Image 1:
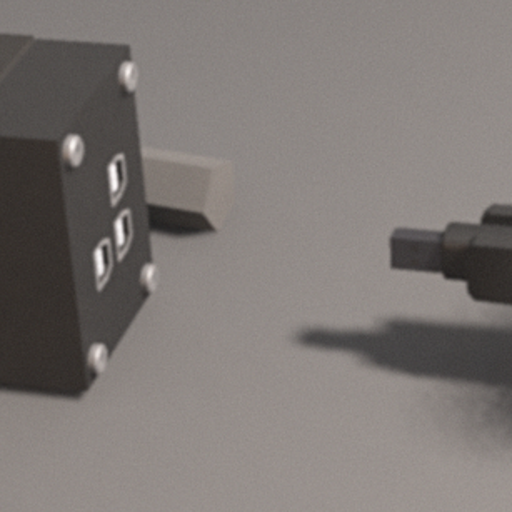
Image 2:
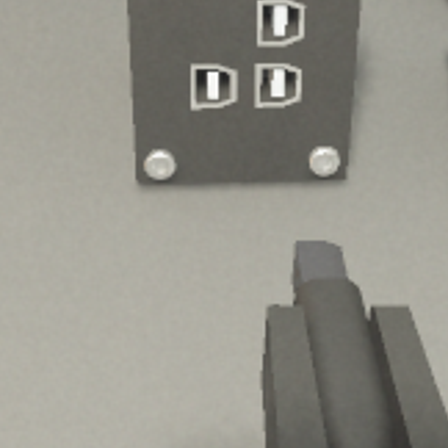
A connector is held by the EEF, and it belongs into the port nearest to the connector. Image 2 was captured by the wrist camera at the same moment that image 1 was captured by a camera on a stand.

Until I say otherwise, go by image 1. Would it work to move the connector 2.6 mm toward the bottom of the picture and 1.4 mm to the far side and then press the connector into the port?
Not yet. Twist the connector 2° counterclockwise, as seen from its tail end. Then make that move, and slide it straight in.
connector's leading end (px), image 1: (393, 245)
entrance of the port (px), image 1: (123, 232)
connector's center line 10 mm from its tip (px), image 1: (437, 249)
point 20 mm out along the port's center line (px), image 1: (205, 239)
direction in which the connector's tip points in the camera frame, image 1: [-0.94, -0.10, 0.33]
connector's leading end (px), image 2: (316, 259)
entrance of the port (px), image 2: (278, 85)
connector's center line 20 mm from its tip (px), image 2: (332, 344)
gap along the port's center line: 64.7 mm
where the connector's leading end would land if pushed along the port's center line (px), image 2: (279, 73)
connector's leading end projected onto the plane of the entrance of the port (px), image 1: (122, 221)
